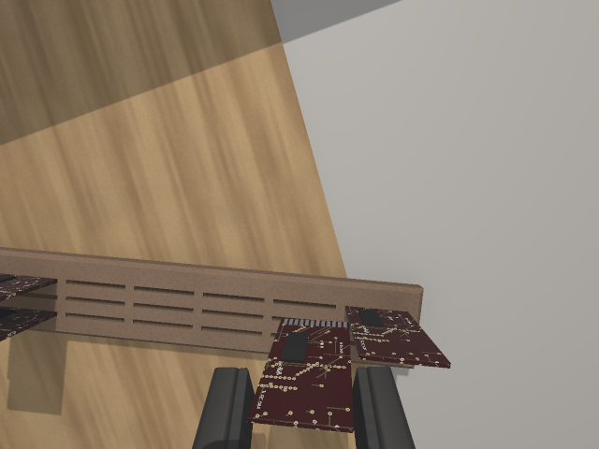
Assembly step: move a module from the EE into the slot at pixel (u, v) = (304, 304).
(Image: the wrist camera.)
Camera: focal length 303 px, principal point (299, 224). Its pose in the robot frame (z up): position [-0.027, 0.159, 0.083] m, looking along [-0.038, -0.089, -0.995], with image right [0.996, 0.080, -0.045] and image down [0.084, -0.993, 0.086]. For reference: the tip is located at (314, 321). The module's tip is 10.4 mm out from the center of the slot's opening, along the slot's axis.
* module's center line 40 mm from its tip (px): (301, 409)
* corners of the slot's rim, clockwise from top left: (273, 299), (336, 304), (335, 309), (273, 303)
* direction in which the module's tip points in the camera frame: [0.13, -0.25, 0.96]
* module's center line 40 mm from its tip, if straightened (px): (315, 387)
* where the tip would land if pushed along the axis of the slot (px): (314, 311)
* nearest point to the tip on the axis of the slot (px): (303, 313)
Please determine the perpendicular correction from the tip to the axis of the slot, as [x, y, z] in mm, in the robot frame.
[-4.5, 2.6, 0.0]
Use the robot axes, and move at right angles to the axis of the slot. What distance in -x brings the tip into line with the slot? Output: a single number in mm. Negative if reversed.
5
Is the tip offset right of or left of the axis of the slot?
right
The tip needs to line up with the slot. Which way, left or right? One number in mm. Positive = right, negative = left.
-4
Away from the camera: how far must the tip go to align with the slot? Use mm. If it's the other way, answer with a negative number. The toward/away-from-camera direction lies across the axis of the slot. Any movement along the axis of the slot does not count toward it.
-3
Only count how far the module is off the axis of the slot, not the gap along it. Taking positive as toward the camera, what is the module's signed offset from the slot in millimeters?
-3 mm
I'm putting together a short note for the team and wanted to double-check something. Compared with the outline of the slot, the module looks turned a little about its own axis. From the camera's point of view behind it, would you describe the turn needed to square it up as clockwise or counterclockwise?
Clockwise
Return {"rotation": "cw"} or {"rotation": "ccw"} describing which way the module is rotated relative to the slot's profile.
{"rotation": "ccw"}
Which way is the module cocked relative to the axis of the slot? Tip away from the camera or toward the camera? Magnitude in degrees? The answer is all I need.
toward, 9.6°
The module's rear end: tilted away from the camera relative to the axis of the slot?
yes
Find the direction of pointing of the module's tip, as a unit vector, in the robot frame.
[0.08, 0.17, -0.98]
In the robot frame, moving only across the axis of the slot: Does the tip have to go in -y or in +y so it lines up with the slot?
+y
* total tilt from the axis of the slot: 10.8°
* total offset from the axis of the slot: 5 mm
